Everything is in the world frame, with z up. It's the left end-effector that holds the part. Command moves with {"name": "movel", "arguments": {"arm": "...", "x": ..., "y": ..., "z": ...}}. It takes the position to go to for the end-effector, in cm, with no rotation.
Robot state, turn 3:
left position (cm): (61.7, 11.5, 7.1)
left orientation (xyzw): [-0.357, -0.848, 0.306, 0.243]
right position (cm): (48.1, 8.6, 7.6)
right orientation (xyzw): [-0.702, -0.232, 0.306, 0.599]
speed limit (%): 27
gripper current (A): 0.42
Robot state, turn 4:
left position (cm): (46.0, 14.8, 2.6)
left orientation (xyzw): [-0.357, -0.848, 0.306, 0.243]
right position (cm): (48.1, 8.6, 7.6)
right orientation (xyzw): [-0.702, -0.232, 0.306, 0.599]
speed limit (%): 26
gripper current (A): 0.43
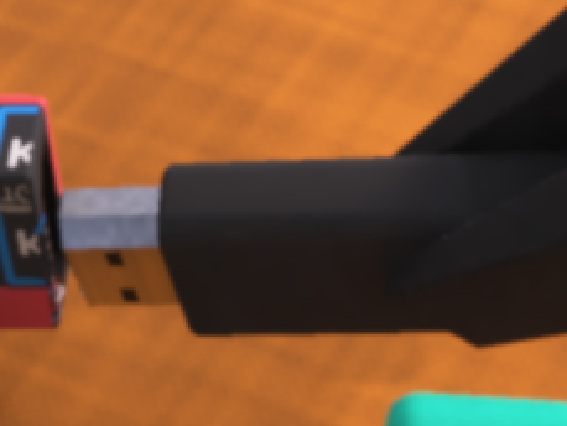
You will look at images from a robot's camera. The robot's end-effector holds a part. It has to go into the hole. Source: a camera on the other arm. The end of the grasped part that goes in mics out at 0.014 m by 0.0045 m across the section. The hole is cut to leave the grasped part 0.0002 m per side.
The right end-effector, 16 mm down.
{"name": "movel", "arguments": {"arm": "right", "x": 48.1, "y": 8.6, "z": 6.0}}
